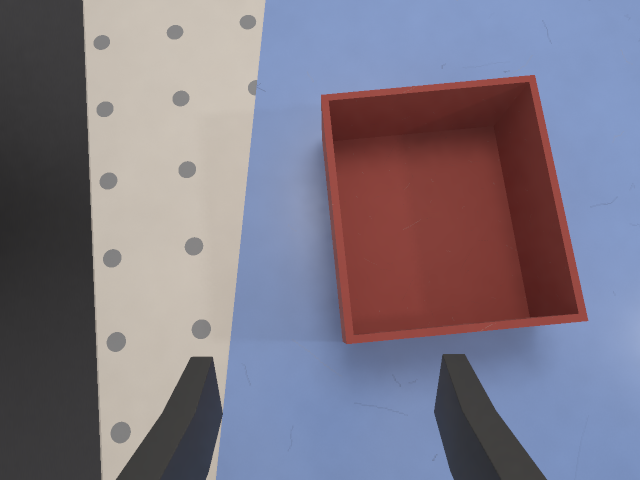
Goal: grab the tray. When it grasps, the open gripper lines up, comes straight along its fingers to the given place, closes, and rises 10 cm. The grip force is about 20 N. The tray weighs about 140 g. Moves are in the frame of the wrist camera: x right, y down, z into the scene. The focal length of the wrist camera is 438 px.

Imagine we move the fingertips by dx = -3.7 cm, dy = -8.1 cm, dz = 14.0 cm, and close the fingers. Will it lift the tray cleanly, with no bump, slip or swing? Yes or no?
No

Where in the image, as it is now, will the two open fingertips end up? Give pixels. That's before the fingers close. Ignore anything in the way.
[210, 178] and [316, 177]

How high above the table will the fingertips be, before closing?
2.5 cm
